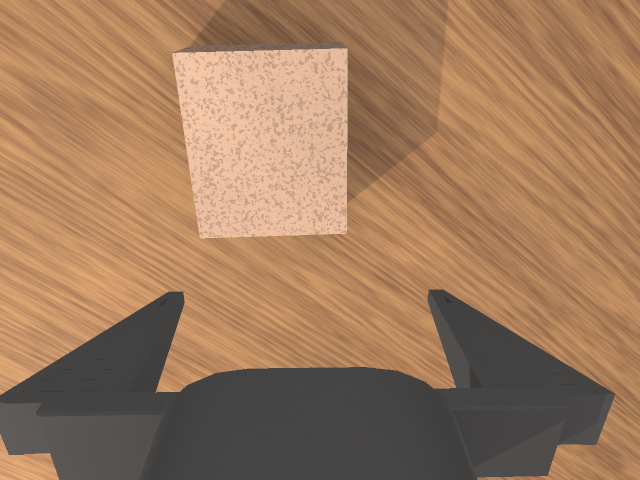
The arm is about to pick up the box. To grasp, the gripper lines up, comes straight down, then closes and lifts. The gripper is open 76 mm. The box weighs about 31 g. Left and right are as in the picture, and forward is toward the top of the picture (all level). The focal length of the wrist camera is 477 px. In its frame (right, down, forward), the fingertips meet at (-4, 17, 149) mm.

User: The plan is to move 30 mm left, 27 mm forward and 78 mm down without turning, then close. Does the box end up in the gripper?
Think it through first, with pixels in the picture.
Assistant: Open fingertips: (146, 145) and (323, 145)
Their height above the table: 2 mm
Way in: a finger hits the box at (325, 158).
Answer: No
